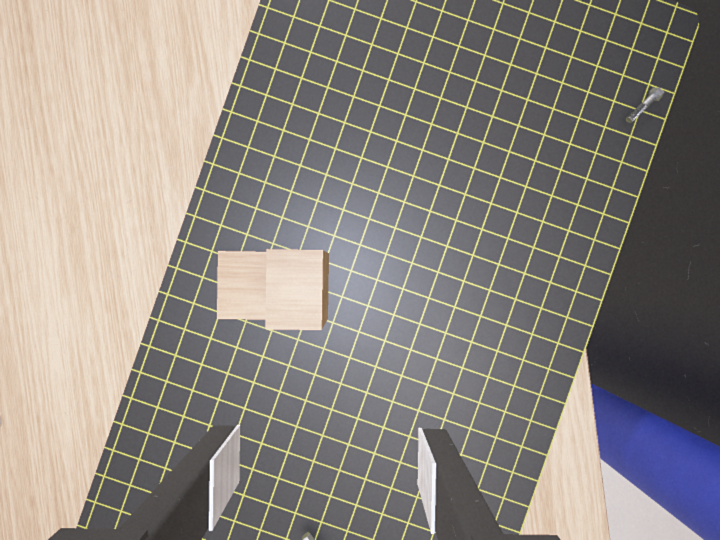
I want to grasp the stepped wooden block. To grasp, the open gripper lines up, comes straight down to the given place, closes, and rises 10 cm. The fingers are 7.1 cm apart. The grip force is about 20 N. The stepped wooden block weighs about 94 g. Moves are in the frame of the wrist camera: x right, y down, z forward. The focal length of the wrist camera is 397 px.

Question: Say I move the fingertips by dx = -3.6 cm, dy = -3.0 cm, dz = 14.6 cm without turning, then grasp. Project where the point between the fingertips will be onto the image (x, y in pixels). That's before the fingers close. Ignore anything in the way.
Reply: [296, 327]

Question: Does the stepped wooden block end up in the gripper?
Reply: Yes.

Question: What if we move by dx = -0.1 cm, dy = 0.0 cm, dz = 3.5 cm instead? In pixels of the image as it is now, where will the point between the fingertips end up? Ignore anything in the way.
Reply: [331, 421]

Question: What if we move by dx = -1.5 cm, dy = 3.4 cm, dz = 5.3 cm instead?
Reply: [309, 472]

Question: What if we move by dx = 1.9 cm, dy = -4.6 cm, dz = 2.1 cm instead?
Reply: [373, 331]
